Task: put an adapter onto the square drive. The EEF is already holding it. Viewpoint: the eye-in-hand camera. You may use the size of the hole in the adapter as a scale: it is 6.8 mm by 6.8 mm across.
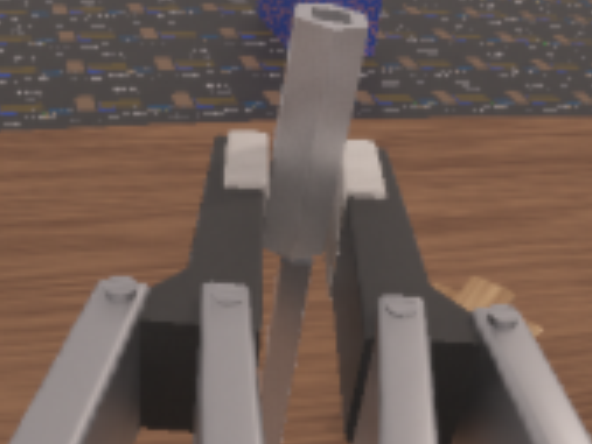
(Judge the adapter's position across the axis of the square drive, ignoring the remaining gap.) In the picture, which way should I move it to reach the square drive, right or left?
right

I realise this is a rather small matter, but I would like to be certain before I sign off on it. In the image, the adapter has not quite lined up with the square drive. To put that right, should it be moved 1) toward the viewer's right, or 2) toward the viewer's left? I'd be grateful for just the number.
1

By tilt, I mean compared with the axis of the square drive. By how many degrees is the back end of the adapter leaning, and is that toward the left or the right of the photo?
2°, toward the right.

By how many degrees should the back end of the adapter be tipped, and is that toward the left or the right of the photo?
2°, toward the left.
